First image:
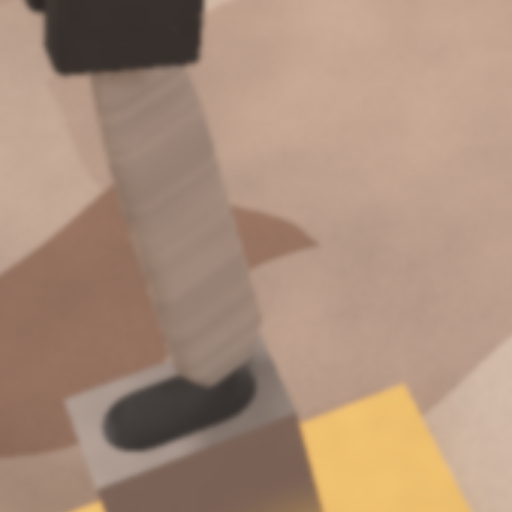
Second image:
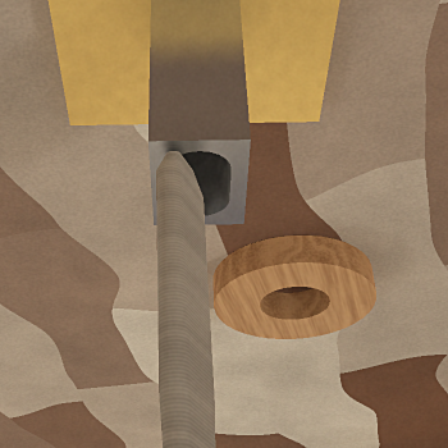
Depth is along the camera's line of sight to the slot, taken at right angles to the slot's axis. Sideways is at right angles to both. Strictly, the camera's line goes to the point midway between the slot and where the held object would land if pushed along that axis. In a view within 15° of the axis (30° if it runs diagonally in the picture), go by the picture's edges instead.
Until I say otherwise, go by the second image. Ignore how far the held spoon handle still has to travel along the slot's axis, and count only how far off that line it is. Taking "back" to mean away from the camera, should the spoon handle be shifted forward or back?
back
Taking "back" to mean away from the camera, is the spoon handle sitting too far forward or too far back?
too far forward
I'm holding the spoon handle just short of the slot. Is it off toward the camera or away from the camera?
It's off toward the camera.
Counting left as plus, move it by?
-3.0 mm
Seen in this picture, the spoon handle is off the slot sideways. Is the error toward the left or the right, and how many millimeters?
Toward the left, 3.0 mm
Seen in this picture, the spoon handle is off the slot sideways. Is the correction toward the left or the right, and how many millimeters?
Toward the right, 3.0 mm
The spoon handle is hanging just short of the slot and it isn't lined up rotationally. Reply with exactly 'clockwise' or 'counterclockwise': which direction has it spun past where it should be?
counterclockwise
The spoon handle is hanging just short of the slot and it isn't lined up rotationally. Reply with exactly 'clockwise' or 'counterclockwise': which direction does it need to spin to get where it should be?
clockwise
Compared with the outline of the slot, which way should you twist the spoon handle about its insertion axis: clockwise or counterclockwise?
Twist it clockwise.
